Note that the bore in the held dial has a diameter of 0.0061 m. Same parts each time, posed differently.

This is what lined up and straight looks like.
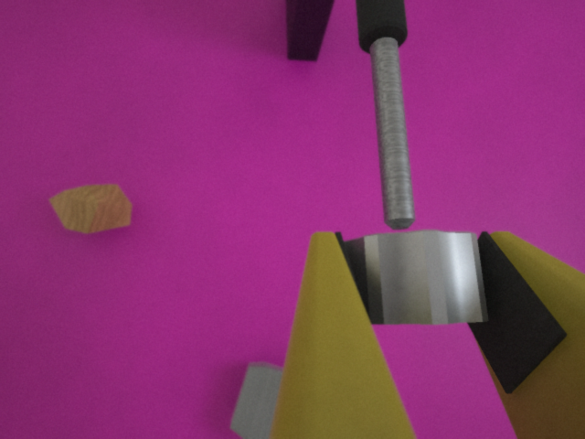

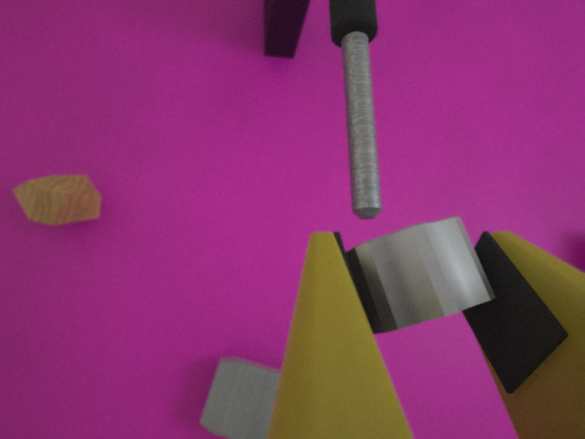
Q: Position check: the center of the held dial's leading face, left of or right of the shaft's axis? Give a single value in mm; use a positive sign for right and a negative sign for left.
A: 4.1

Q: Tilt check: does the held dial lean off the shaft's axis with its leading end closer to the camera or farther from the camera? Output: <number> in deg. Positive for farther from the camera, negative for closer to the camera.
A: 0
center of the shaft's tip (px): [367, 217]
